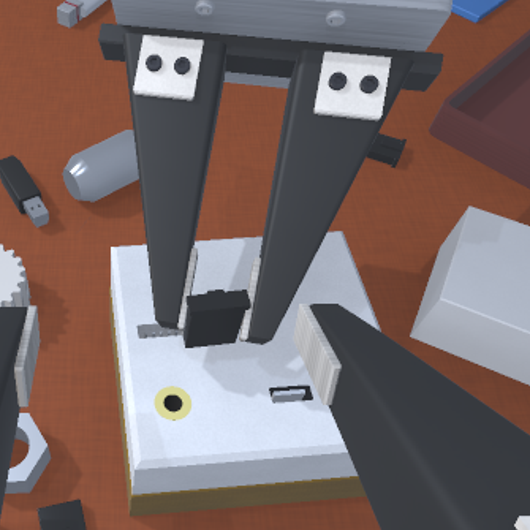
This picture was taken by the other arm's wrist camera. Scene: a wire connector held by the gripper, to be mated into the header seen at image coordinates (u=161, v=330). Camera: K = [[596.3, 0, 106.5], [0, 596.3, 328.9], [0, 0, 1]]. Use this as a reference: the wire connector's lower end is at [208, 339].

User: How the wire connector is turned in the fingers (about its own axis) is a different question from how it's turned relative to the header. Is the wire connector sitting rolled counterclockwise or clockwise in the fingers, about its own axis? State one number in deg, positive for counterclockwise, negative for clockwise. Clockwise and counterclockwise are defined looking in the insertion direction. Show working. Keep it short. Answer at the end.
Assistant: Across its bottom, its midline runs from [183, 342] to [233, 336]
Square in the fingers, that would run from [183, 334] to [234, 344]
So it's rolled about 20° counterclockwise
=> 20
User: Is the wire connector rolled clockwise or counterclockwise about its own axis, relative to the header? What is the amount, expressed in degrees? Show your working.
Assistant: Across its bottom, its midline runs from [183, 342] to [233, 336]
Matched to the header, that would run from [183, 341] to [234, 337]
So it's rolled about 2° counterclockwise
=> counterclockwise, 2°
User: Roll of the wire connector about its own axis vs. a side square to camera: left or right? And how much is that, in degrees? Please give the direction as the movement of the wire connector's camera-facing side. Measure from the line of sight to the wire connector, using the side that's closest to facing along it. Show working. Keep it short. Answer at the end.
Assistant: Across its bottom, its midline runs from [183, 342] to [233, 336]
Square to the camera, that would run from [184, 333] to [234, 345]
So it's rolled about 24° right
=> right, 24°
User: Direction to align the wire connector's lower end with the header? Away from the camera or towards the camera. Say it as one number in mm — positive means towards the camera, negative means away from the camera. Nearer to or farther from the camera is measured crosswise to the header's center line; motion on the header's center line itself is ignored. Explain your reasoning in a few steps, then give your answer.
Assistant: Bottom at [208, 339], header at [161, 330]
Gap along the axis ≈ 9.2 mm
Pushed straight in, it lands at [205, 354]
Its miss has a component of 16.0 px towards the camera
Scale that way ≈ 2.64 px/mm
Offset = 16.0 / 2.64 = 6.1 mm
=> -6.1
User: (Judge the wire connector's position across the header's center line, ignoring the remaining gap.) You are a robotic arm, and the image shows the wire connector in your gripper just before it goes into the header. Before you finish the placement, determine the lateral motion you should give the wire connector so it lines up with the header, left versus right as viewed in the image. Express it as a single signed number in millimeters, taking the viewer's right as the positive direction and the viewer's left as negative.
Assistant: -15.0 mm
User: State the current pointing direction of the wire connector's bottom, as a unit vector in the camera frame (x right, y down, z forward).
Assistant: [0.01, 0.54, 0.84]
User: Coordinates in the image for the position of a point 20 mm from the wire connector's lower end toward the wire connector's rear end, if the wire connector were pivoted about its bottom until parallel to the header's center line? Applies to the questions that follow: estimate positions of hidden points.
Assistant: [218, 301]
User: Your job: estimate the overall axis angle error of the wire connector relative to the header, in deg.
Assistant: 0°
